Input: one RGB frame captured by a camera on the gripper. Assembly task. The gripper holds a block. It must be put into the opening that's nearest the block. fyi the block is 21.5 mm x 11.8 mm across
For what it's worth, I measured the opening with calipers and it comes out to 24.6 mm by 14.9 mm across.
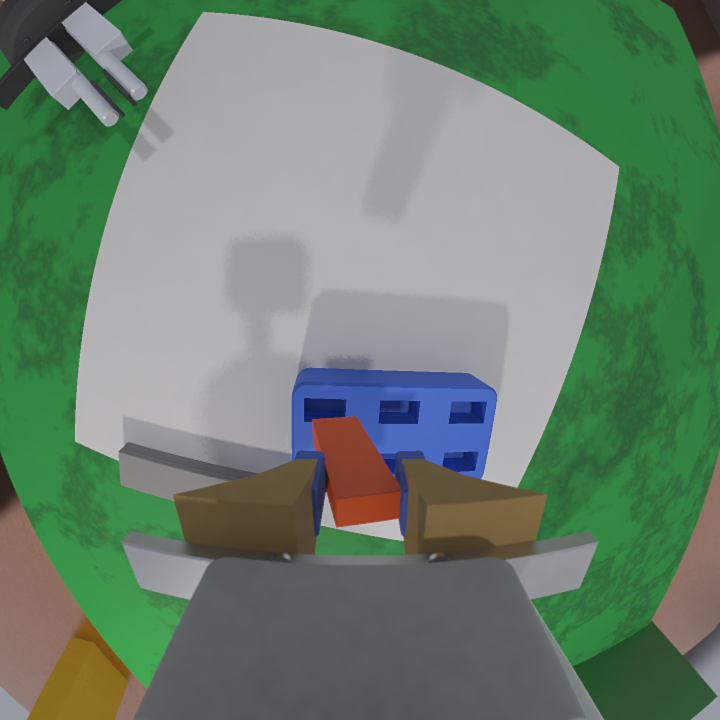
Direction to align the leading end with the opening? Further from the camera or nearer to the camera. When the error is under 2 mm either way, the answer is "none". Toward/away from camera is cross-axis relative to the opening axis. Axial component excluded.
further
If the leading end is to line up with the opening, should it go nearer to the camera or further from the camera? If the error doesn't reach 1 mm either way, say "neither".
further
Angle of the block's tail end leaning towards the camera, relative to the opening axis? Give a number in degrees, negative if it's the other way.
-0.6
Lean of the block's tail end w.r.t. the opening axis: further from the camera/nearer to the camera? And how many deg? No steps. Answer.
further, 0.6°
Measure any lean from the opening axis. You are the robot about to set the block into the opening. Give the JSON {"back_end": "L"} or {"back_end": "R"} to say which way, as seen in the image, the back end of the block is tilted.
{"back_end": "R"}
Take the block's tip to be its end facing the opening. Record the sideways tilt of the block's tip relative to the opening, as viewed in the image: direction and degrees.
Left, 7.4°
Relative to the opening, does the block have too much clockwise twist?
No.
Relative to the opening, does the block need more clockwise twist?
Yes.
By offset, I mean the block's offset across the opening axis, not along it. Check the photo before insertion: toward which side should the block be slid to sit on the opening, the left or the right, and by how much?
The left, 4.7 mm
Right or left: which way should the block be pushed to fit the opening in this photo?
It should be pushed to the left.
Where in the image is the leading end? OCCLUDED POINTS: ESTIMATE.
(334, 428)
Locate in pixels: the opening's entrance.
(324, 410)
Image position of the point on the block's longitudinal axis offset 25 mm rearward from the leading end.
(344, 451)
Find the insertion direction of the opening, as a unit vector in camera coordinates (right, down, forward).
[-0.09, -0.20, 0.98]
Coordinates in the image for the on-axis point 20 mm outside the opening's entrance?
(325, 423)
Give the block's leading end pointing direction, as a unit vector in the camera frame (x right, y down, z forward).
[-0.22, -0.21, 0.95]
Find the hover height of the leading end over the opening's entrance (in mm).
39.1 mm
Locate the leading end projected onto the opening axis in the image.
(325, 437)
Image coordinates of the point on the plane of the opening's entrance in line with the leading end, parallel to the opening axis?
(332, 403)
